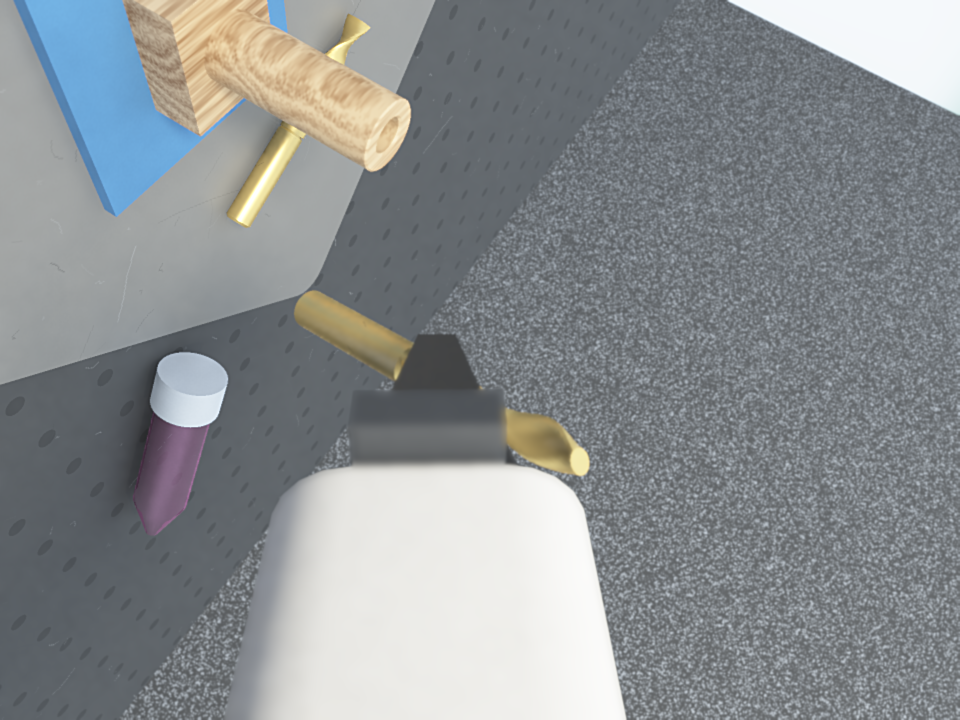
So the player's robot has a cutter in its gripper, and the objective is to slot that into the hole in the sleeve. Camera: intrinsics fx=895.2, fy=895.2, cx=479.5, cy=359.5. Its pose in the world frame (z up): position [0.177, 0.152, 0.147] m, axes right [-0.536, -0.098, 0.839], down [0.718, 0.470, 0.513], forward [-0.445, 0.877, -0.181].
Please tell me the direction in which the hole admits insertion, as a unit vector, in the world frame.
[0.00, 0.00, -1.00]

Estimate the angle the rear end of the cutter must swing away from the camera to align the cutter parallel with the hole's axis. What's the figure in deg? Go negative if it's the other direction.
25

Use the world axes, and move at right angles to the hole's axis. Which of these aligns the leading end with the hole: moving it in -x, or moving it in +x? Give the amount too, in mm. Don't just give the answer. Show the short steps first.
Move down in the image ≈ -42.6 mm, along [0.86, 0.51, 0.00]
Move away from the camera ≈ 10.0 mm, along [-0.51, 0.86, 0.00]
x: -42.6 × 0.86 + 10.0 × -0.51 = -41.7 mm
Answer: -x, 41.7 mm

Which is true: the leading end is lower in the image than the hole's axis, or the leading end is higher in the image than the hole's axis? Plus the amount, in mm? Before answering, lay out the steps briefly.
Leading end at (307, 307), hole at (389, 136)
Gap along the axis ≈ 7.8 mm
Pushed straight in, it lands at (279, 290)
Its miss has a component of 187.8 px down in the image
Scale that way ≈ 4.41 px/mm
Offset = 187.8 / 4.41 = 42.6 mm
Answer: lower, 42.6 mm

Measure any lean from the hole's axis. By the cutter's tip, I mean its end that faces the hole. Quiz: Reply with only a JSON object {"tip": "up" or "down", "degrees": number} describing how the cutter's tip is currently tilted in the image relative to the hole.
{"tip": "down", "degrees": 4}

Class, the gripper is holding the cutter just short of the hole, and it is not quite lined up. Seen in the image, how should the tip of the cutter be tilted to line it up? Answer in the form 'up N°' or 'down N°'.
up 4°

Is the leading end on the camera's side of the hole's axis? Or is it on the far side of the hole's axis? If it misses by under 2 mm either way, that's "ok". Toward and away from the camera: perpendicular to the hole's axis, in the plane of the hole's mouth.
camera's side

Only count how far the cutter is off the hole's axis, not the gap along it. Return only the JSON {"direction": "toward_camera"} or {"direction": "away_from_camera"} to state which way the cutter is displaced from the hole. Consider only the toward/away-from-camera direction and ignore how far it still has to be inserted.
{"direction": "toward_camera"}
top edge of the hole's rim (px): (399, 118)
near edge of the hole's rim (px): (383, 130)
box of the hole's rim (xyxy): [377, 117, 400, 154]
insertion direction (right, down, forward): [-0.84, -0.51, 0.18]
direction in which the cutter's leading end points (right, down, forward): [-0.72, -0.38, 0.58]
